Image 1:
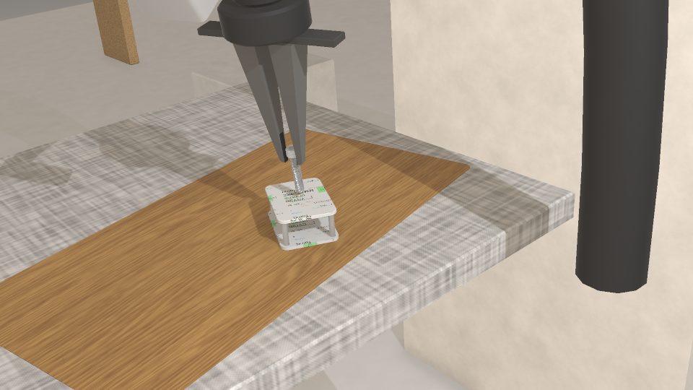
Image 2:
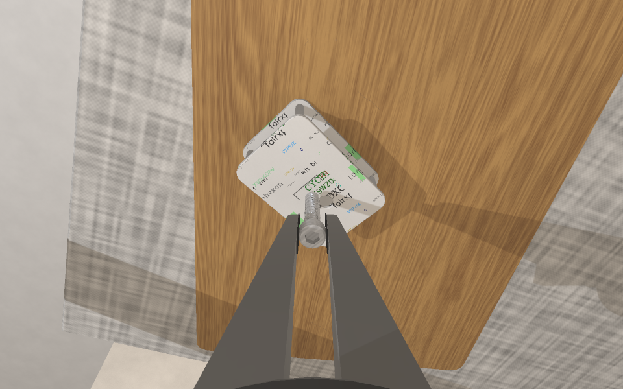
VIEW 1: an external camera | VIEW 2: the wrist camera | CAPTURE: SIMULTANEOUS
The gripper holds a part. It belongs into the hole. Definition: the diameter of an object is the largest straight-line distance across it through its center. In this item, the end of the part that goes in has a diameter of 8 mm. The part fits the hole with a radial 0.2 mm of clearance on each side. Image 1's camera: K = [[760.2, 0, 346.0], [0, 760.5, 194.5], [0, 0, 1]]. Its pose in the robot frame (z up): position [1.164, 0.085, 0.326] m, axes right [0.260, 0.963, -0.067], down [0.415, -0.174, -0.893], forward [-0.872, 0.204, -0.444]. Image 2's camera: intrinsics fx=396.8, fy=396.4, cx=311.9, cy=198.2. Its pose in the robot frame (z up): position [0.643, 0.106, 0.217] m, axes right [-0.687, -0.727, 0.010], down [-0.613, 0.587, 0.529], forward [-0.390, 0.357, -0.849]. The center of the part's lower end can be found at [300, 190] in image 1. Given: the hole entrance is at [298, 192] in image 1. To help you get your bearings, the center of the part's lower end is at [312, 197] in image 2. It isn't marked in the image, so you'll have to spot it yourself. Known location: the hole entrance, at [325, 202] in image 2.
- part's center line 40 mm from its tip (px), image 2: [312, 233]
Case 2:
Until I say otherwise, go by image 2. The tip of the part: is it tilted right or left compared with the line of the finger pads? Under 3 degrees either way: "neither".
neither
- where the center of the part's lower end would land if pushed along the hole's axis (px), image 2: [312, 191]
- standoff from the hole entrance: 7.1 mm
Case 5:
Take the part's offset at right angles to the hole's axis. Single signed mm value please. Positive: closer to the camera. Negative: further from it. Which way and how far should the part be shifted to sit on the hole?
-8.1
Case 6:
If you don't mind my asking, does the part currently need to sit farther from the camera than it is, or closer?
farther
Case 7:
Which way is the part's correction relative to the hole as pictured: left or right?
Right
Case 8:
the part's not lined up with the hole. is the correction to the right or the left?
to the right
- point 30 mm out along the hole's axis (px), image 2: [327, 233]
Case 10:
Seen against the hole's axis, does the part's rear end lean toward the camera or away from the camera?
toward
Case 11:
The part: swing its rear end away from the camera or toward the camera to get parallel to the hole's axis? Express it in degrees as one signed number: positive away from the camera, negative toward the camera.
8
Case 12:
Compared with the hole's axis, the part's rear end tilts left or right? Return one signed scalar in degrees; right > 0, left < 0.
0
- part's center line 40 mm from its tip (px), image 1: [293, 151]
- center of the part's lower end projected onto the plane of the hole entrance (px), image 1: [300, 197]
